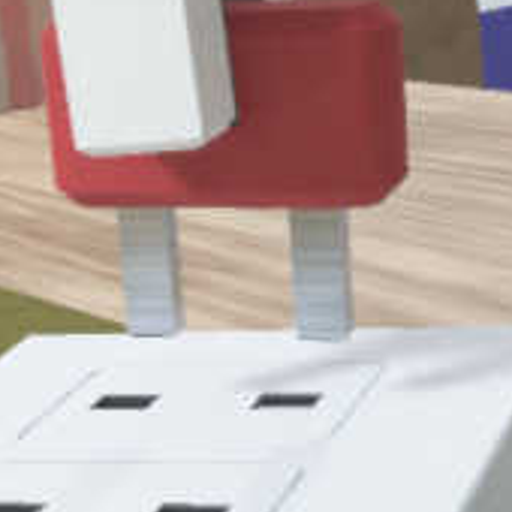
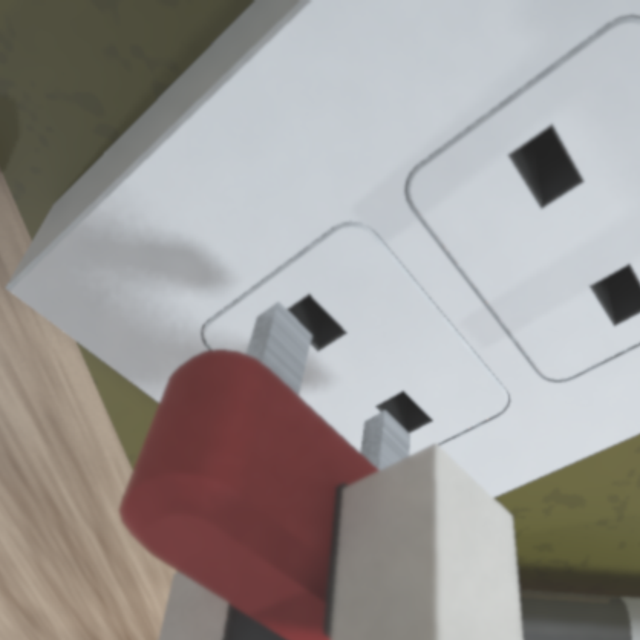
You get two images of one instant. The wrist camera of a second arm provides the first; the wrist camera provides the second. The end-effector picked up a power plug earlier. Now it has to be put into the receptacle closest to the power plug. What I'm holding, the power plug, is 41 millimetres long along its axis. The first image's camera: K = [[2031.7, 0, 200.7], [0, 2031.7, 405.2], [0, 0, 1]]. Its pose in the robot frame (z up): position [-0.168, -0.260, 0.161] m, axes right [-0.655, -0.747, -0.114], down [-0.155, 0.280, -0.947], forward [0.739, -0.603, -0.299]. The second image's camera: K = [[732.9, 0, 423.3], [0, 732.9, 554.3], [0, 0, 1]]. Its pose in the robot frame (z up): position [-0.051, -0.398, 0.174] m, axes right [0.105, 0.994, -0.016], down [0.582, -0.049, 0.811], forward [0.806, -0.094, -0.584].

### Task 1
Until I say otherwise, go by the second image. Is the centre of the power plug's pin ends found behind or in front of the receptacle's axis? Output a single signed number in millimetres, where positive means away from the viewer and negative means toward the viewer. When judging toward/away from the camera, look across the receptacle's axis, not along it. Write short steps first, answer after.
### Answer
The second image: leading end at (340,378), receptacle at (362,371)
The first image: leading end at (240,335), receptacle at (204,401)
Let g be the gap along the axis, d the offset away from the second image's camera, and s the offset to the right in the second image
s ≈ -3.1 mm
In the second image it looks 1.3 mm out along the axis: 0.65 g + 0.76 d + 0.02 s = 1.3
In the first image it looks 7.6 mm out along the axis: 0.95 g + 0.27 d - 0.12 s = 7.6
Solving: g = 9.4 mm, d = -6.2 mm
So: -6.2
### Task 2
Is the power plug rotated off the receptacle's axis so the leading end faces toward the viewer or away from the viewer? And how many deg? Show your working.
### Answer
Leading end at (340,378)
30 mm back along its center line: (312,542)
If it were straight, that would be at (319,548)
The difference has a component of 4.9 px toward the viewer
At about 4.97 px/mm, that's 4.9 / 4.97 = 1.0 mm
Its back end leans asin(1.0 / 30) = 2° that way, so its leading end points away from the viewer
So: 2° away
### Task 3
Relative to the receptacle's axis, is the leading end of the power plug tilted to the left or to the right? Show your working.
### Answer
Leading end at (340,378)
30 mm back along its center line: (312,542)
If it were straight, that would be at (319,548)
The difference has a component of 6.9 px to the left
At about 8.56 px/mm, that's 6.9 / 8.56 = 0.8 mm
Its back end leans asin(0.8 / 30) = 2° that way, so its leading end points to the right
So: right
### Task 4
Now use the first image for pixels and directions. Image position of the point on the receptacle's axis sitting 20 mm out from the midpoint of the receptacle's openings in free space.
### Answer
(186,249)
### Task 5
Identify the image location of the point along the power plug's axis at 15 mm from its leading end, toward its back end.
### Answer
(231,218)
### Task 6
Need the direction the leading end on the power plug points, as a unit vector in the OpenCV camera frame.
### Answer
[0.08, 0.95, 0.32]
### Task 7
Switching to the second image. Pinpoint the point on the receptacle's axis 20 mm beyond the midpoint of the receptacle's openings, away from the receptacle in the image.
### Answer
(352,465)
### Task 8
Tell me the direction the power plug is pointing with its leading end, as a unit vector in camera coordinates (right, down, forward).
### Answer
[0.04, -0.79, 0.61]
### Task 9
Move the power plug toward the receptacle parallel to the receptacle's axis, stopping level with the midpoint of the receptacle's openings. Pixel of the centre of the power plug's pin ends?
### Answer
(345,336)
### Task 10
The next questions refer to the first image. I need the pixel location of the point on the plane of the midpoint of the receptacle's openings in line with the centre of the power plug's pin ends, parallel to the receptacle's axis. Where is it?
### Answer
(248,406)
